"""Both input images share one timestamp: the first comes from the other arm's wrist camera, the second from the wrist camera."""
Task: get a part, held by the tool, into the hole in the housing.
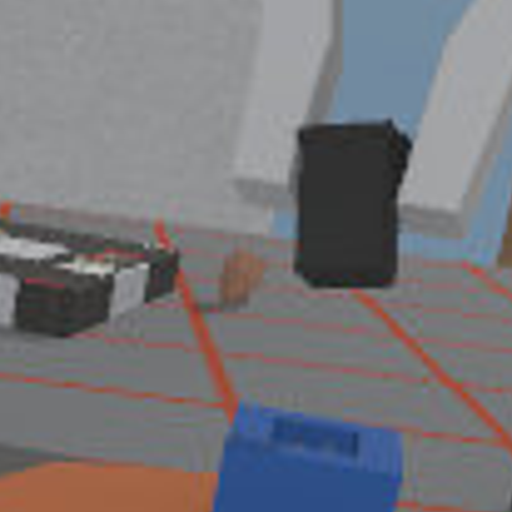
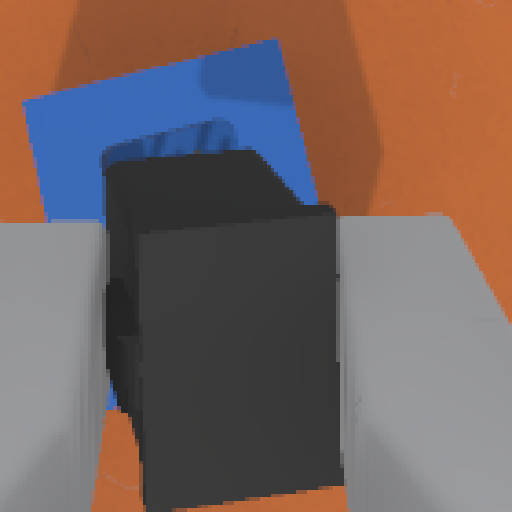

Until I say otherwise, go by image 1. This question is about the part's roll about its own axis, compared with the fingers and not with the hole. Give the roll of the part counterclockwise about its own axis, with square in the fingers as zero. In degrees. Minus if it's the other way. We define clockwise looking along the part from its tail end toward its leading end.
1
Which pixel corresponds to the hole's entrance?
x=316, y=436
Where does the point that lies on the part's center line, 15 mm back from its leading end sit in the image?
x=352, y=160
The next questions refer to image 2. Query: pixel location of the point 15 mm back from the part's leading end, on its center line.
x=233, y=344
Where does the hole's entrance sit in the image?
x=184, y=220
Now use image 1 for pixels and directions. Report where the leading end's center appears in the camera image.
x=345, y=279
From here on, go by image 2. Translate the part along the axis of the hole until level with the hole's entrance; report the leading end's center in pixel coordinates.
x=195, y=239
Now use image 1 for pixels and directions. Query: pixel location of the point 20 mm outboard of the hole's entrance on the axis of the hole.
x=349, y=284
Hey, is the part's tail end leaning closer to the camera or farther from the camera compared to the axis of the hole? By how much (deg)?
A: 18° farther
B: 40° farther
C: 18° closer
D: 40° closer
A
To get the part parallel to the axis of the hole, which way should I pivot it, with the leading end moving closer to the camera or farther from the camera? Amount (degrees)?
farther, 18°
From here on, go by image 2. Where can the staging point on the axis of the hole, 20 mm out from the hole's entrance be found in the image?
x=173, y=233
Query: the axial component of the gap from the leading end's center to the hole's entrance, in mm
20 mm
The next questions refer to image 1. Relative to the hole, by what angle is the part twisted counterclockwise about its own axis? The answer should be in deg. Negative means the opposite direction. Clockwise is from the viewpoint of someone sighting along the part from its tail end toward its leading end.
-10
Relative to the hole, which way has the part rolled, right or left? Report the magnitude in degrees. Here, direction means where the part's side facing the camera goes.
left, 10°
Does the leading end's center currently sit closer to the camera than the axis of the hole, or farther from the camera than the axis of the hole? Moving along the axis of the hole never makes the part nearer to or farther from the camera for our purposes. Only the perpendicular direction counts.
farther
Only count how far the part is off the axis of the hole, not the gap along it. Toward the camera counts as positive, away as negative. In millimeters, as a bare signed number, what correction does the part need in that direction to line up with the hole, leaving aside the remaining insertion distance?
2
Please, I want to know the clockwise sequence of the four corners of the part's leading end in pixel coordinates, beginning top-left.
x=292, y=270, x=382, y=267, x=396, y=287, x=311, y=289
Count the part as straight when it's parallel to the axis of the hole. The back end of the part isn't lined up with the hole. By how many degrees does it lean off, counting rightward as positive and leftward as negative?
-9°
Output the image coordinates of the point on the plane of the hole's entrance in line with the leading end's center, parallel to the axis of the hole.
x=312, y=433
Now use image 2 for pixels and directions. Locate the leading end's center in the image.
x=186, y=256
